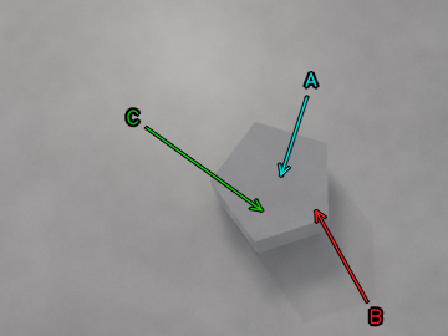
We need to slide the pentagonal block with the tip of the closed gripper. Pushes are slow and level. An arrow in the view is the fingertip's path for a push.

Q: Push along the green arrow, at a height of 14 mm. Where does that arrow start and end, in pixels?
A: From (146, 127) to (261, 210)

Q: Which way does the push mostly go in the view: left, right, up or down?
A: right

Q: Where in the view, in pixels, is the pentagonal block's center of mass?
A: (275, 189)

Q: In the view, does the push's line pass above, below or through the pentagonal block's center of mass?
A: Below it

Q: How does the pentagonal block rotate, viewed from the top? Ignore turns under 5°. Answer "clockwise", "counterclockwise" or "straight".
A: counterclockwise
